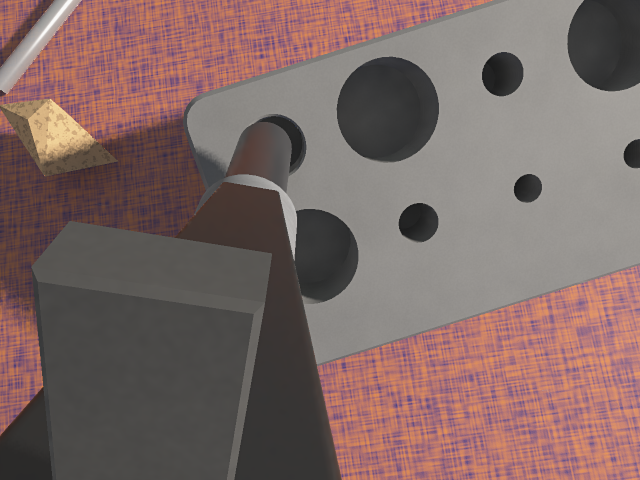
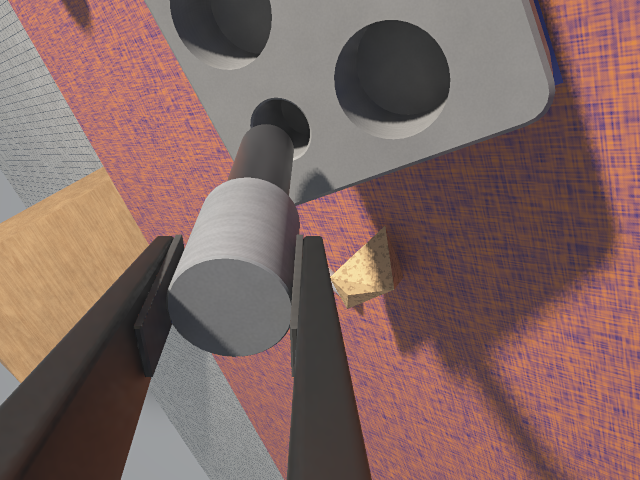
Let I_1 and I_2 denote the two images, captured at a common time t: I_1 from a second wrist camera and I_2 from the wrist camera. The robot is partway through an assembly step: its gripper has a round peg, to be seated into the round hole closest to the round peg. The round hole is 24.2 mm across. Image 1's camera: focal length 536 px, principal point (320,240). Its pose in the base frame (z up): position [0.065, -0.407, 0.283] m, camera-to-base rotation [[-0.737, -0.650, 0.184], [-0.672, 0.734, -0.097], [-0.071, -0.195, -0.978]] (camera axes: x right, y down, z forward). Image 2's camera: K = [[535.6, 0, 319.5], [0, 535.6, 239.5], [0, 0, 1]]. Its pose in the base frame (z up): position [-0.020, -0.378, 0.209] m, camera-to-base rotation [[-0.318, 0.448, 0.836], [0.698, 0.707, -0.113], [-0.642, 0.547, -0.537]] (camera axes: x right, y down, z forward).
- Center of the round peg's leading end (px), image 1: (264,147)
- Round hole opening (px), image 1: (273,147)
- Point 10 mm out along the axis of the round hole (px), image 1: (273,148)
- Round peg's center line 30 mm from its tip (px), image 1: (256,181)
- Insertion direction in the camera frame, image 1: [-0.06, -0.22, 0.97]
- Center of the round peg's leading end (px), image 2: (267,150)
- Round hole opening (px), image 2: (280,130)
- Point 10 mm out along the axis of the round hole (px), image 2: (270,139)
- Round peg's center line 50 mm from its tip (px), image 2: (252,212)
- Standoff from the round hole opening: 13.8 mm
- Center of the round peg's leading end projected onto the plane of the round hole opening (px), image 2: (281,138)
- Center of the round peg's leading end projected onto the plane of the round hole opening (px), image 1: (266,146)
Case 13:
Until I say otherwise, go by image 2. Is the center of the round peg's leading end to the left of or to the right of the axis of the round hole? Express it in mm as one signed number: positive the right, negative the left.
0.2
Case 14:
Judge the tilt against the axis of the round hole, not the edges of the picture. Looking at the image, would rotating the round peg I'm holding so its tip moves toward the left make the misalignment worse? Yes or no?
Yes
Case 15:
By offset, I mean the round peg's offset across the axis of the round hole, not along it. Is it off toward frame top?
No
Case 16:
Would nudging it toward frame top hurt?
No
